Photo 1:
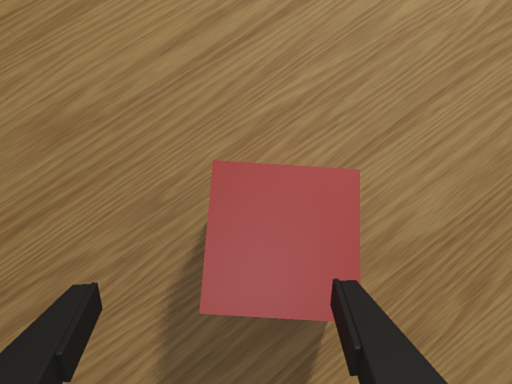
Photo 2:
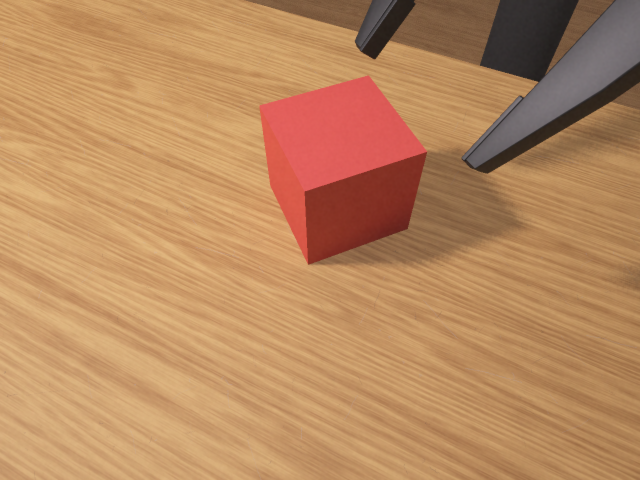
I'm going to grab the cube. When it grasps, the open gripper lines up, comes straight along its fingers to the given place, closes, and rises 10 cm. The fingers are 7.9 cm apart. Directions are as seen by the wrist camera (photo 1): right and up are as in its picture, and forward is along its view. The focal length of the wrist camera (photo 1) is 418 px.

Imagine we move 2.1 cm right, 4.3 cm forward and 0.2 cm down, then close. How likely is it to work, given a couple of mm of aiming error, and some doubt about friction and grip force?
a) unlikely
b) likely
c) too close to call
b

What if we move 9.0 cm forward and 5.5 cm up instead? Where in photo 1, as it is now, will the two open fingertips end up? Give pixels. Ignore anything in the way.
[160, 155] and [302, 154]

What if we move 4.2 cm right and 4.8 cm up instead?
[222, 153] and [451, 151]

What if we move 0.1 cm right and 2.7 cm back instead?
[68, 319] and [353, 314]

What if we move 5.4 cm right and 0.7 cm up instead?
[259, 274] and [487, 271]

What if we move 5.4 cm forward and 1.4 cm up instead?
[143, 236] and [310, 234]

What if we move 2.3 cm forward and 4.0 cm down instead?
[122, 381] and [320, 376]
